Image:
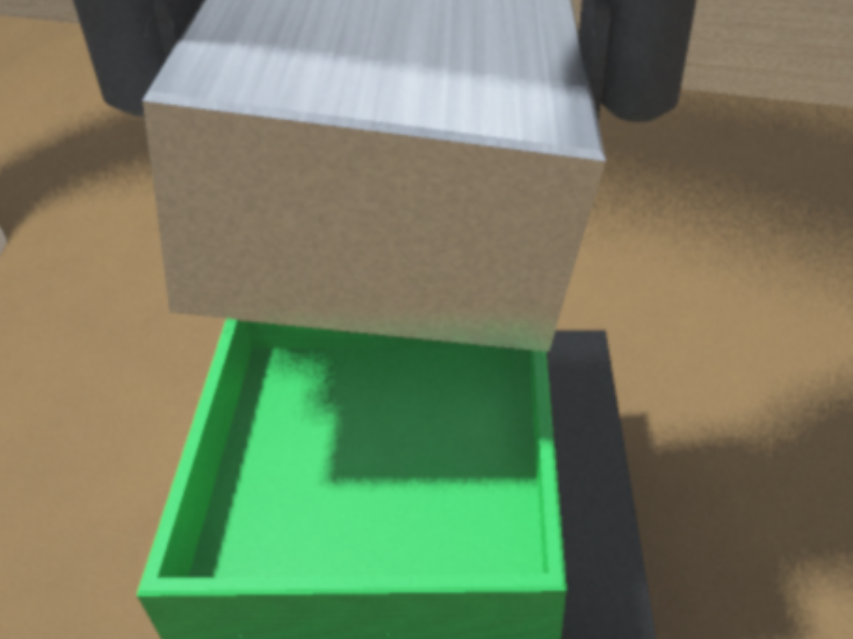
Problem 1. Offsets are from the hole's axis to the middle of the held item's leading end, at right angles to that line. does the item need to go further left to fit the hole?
yes

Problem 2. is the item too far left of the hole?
no

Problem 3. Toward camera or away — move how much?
17 mm toward the camera.

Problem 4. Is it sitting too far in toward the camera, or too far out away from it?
Too far out away from it

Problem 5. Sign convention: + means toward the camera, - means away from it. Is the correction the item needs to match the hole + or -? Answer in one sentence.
The correction is +.

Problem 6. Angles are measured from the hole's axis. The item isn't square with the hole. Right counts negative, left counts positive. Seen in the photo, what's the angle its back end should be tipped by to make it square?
9°

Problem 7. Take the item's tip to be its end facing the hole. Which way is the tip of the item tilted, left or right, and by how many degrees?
Left, 9 degrees
